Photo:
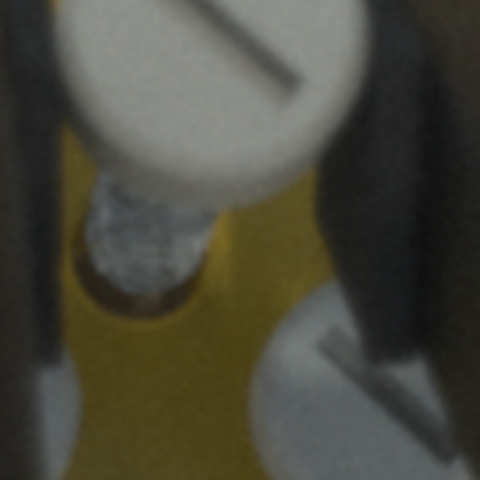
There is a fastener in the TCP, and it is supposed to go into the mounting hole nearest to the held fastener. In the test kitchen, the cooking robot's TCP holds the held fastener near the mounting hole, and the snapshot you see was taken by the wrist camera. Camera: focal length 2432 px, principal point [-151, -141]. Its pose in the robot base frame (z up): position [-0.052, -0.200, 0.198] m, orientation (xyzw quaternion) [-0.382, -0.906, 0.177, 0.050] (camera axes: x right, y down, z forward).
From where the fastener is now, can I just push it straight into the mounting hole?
Yes. It's lined up and straight, so slide it straight in.
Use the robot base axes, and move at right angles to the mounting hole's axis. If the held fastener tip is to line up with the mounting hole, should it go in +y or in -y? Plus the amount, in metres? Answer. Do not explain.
0.000 m
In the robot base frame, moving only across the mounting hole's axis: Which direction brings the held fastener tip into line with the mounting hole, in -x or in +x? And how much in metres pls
0.000 m
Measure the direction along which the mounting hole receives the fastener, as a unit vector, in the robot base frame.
[0.00, 0.00, -1.00]
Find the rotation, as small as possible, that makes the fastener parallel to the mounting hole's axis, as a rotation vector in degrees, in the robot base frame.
[0, 0, 0]
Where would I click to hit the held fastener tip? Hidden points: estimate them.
[144, 237]
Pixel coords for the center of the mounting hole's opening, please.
[138, 250]
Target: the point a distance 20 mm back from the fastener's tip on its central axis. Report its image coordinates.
[167, 165]
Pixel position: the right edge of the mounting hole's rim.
[207, 250]
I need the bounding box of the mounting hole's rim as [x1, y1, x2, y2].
[70, 184, 207, 318]
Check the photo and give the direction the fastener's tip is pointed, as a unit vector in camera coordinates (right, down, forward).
[0.04, 0.36, 0.93]
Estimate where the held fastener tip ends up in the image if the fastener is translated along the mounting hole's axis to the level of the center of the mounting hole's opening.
[138, 253]
